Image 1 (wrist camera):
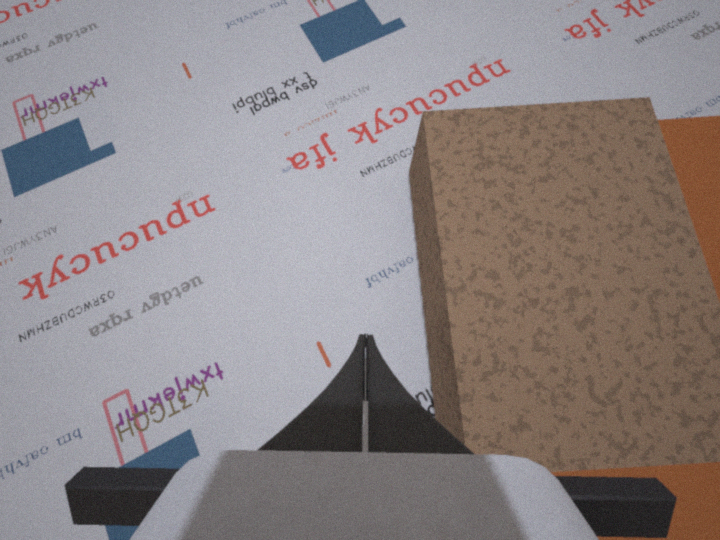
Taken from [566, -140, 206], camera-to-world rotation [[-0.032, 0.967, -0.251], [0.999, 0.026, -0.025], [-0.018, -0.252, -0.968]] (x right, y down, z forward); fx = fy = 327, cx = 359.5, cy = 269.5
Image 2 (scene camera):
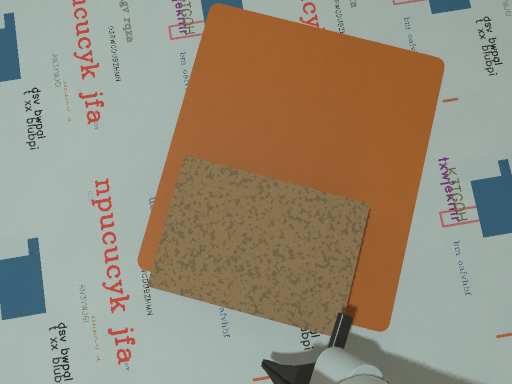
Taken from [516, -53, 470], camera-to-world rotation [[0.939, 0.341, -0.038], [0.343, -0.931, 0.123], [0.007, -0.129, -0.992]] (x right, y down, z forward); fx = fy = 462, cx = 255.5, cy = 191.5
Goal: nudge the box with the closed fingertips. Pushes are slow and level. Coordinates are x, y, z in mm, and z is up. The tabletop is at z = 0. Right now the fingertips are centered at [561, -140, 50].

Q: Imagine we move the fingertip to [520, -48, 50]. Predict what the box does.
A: It slides along with almost no turn.

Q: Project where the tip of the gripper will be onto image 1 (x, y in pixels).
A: [555, 265]

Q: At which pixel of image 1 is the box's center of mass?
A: [539, 274]

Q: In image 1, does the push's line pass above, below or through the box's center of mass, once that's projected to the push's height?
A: Through it

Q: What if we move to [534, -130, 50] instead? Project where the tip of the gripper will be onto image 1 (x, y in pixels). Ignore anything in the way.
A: [387, 288]

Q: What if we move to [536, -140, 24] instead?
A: [367, 301]
